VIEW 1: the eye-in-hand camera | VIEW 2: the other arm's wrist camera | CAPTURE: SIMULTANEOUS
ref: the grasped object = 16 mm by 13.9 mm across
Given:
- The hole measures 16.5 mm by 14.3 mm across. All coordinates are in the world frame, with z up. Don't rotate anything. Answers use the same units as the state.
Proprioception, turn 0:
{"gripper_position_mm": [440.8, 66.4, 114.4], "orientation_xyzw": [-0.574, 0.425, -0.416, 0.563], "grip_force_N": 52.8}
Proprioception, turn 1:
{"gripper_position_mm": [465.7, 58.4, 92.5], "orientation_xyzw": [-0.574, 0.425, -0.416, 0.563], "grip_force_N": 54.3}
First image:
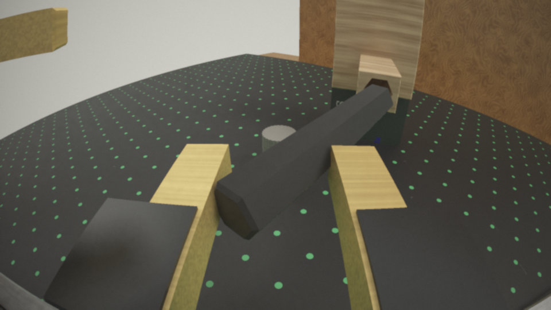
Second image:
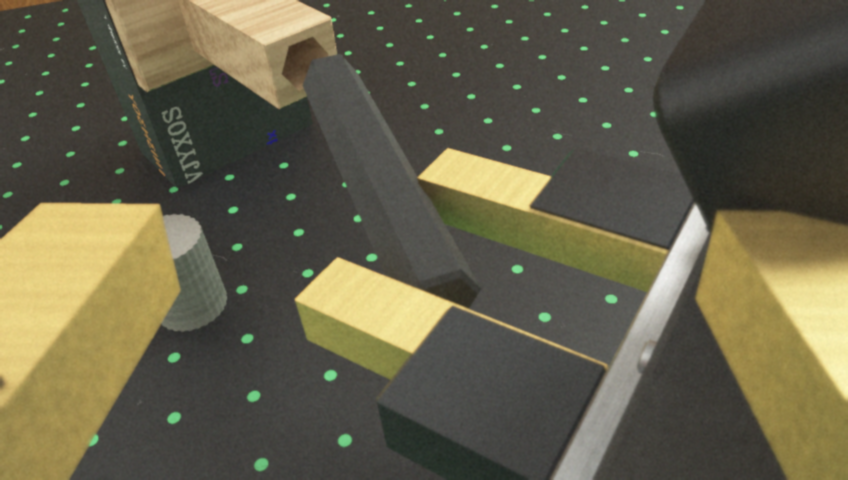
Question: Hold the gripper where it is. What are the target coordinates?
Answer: [465.7, 58.4, 92.5]
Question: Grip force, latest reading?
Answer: 54.3 N
